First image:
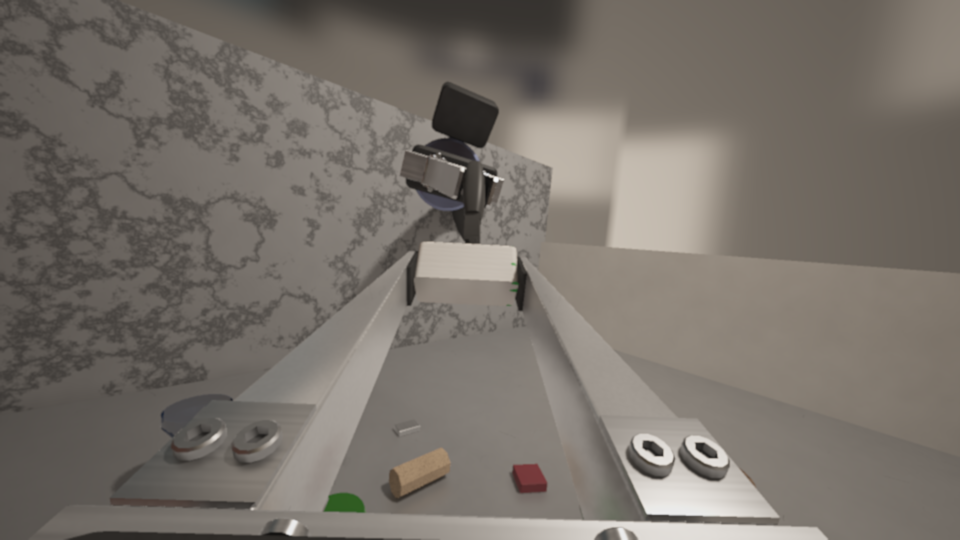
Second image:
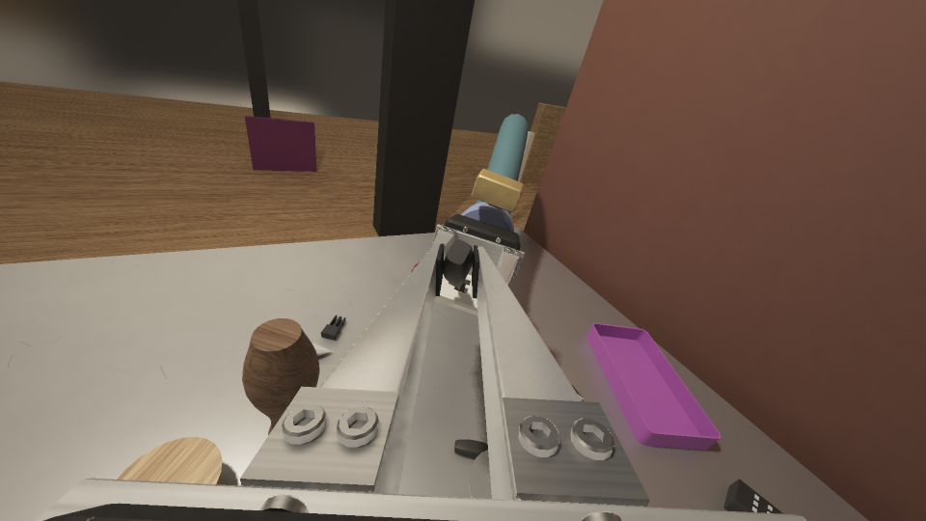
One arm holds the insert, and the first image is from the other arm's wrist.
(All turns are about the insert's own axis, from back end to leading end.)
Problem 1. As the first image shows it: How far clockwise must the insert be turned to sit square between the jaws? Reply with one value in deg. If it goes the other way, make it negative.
+23

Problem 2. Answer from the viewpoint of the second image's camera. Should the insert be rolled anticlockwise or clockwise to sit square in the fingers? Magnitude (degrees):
23° anticlockwise

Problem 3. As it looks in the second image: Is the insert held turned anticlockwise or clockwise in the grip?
clockwise
